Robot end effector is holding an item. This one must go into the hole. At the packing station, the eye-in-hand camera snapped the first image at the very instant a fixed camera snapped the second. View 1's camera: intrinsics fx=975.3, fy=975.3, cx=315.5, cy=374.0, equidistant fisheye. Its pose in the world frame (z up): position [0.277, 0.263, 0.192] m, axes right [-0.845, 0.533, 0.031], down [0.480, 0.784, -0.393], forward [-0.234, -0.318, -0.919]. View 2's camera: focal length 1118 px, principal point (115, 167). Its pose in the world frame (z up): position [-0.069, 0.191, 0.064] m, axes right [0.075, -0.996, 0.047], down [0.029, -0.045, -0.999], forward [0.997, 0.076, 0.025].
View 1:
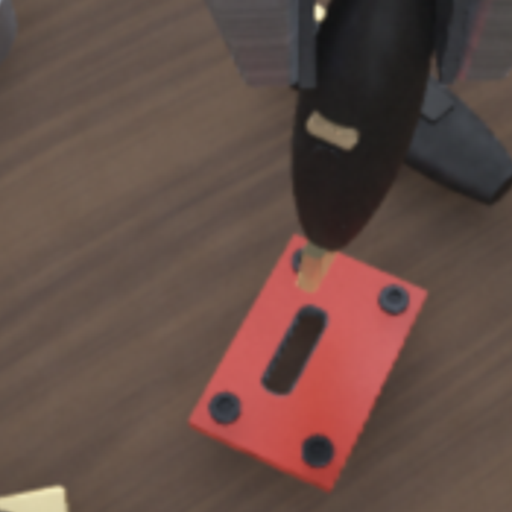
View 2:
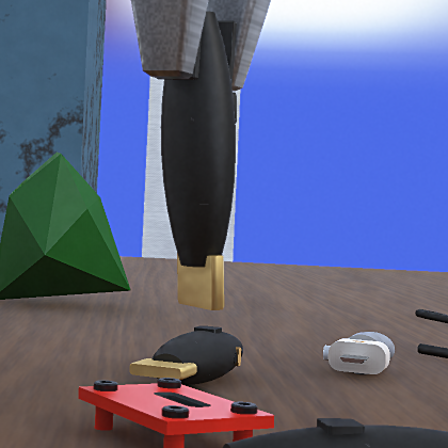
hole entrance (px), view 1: (295, 349)
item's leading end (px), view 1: (325, 253)
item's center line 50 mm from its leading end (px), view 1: (364, 85)
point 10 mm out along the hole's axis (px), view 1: (296, 328)
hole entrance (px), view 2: (181, 399)
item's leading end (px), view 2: (200, 306)
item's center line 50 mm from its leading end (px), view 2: (197, 113)
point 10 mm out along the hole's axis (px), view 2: (183, 361)
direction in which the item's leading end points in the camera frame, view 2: [0.02, 1.00, 0.01]
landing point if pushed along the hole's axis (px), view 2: (196, 406)
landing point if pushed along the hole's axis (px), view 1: (320, 316)
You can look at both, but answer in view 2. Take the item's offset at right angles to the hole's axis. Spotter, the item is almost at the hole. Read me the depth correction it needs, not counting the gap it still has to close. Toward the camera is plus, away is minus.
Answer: -8.5 mm
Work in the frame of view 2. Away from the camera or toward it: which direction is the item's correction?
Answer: Away from the camera.
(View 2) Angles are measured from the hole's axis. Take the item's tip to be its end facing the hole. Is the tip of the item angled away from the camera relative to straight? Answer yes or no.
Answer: yes
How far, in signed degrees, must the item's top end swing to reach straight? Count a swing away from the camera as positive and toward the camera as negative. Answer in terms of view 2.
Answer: +2°
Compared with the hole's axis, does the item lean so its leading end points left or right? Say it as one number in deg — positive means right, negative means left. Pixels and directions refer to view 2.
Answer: 4
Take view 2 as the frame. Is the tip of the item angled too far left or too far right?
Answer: Too far right
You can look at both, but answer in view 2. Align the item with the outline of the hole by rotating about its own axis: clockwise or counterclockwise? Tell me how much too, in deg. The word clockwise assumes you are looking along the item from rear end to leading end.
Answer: 0°
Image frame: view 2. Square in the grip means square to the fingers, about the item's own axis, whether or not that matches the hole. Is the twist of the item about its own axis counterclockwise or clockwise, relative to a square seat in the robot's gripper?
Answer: clockwise
